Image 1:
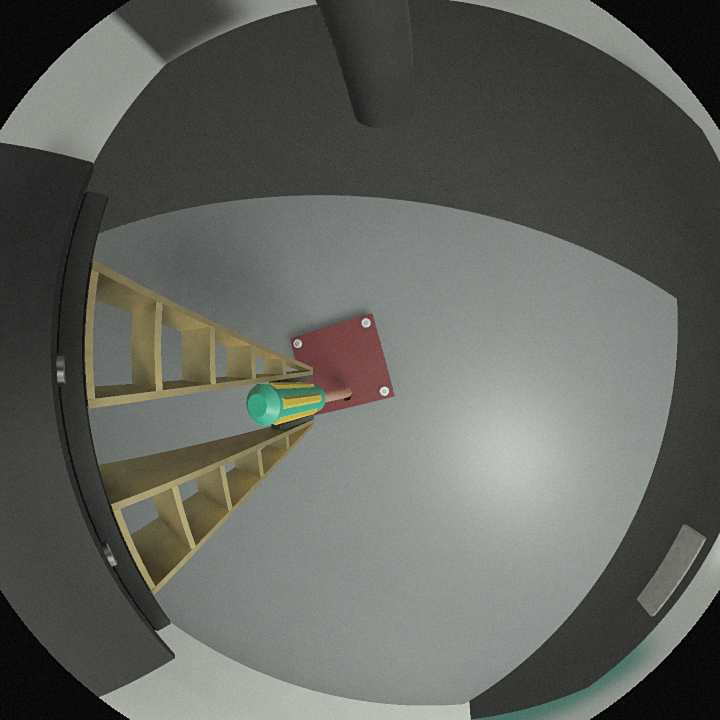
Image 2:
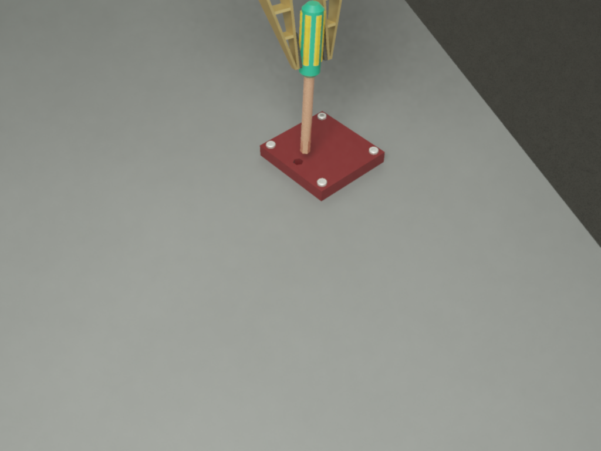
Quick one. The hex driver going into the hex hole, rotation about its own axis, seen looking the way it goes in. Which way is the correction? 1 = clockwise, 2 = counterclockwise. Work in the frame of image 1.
2
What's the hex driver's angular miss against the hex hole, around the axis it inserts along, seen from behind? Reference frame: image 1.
15 degrees clockwise
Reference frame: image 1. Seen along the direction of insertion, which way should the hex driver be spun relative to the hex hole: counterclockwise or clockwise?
It should be spun counterclockwise.
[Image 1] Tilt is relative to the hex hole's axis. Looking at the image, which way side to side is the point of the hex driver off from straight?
Right
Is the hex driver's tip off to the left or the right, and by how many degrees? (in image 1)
The right, 4°
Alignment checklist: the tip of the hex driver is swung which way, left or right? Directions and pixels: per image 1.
right
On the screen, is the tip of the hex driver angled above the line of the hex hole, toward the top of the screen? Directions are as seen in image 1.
No
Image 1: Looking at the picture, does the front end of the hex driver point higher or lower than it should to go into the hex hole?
lower
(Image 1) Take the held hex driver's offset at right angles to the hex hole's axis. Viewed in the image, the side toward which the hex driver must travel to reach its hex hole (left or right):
Left
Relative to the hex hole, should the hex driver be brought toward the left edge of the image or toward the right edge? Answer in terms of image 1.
It should be brought toward the left edge.
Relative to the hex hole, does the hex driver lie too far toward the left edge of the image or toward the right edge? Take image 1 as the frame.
It lies too far toward the right edge.
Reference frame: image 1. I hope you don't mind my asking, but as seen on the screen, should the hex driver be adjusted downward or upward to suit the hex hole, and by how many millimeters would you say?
Downward, 4.0 mm
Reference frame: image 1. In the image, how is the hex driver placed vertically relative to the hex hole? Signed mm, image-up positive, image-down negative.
+4.0 mm
